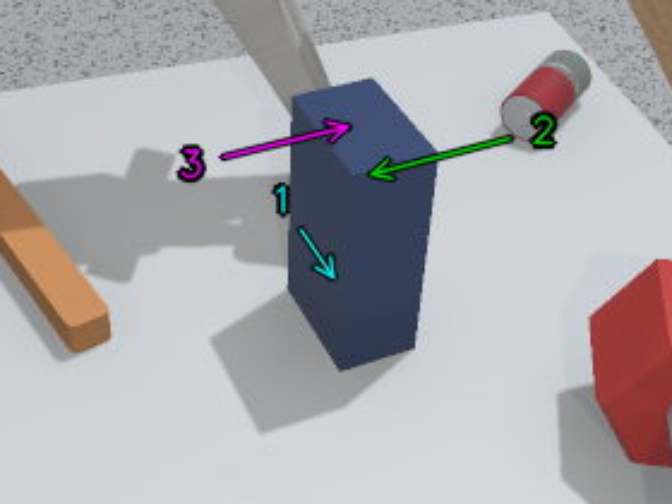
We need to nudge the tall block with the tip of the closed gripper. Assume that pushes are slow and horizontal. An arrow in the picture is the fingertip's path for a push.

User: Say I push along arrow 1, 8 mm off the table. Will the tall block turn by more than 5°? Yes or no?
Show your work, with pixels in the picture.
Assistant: The push goes from (300, 229) to (333, 277).
In the picture, it goes mostly down.
The center of mass is at (355, 227). Projected to the push's height, it's at (350, 303).
The push's line passes through the center of mass.
Pushing down, through the center of mass, slides it with almost no turn.
Answer: No
